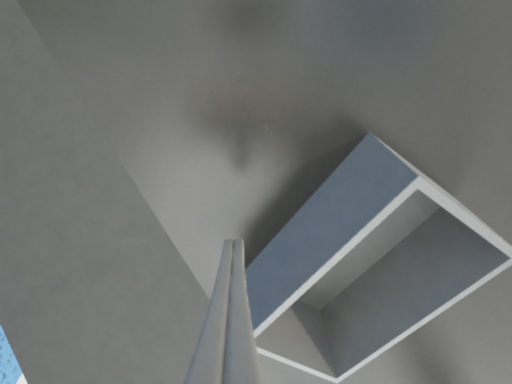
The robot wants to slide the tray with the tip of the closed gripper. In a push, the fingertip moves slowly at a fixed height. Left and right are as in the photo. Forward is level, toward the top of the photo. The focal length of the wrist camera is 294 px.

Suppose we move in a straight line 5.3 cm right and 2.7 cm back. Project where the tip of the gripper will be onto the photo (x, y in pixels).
(338, 284)

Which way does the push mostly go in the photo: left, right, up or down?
right

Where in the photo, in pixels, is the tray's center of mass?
(349, 260)

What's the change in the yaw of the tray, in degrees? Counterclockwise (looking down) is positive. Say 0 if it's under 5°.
0

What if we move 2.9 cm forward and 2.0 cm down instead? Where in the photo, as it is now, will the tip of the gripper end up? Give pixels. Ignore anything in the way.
(233, 171)

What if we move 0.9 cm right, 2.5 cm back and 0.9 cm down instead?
(253, 270)

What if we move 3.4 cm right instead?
(306, 244)

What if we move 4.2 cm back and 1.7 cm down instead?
(238, 283)

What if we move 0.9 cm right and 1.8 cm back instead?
(253, 274)

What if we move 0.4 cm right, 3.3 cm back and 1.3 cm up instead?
(244, 317)

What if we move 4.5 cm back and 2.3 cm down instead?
(238, 278)
